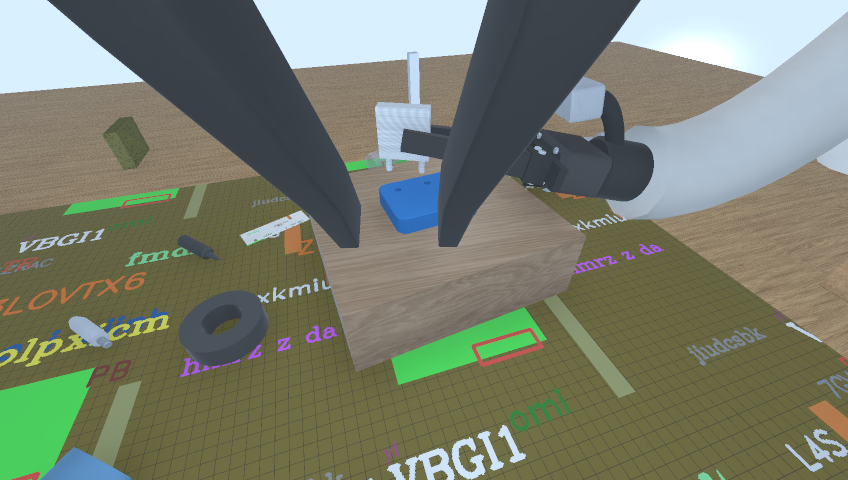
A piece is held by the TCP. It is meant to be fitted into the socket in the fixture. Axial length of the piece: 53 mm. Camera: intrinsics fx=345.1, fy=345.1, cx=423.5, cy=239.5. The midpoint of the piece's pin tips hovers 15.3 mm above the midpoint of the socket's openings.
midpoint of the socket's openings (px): (413, 186)
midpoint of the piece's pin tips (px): (405, 171)
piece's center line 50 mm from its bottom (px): (403, 110)
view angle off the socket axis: 59.6 deg
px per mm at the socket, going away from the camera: 0.6
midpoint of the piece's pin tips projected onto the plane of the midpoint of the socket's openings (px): (406, 187)
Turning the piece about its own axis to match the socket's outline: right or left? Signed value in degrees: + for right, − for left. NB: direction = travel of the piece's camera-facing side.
31.1
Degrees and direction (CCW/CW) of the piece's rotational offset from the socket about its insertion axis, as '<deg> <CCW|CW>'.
31.1 CW
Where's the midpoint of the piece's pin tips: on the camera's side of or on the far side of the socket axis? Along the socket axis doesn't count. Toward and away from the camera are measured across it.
camera's side
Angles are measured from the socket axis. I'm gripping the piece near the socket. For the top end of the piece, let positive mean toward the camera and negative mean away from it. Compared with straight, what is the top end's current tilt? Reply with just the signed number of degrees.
2.9
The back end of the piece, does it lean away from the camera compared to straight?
No
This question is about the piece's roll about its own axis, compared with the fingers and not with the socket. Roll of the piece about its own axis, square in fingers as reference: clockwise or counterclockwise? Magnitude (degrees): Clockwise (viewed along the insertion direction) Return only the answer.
clockwise, 13.3 deg
